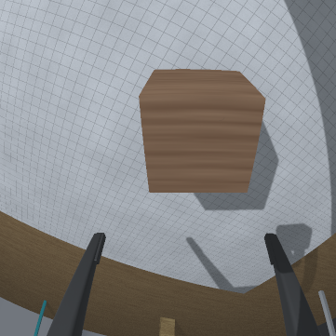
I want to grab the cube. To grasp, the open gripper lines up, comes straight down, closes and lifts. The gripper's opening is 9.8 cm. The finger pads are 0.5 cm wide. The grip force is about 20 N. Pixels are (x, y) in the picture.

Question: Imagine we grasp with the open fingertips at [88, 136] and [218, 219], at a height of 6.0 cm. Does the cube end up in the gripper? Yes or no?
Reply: No
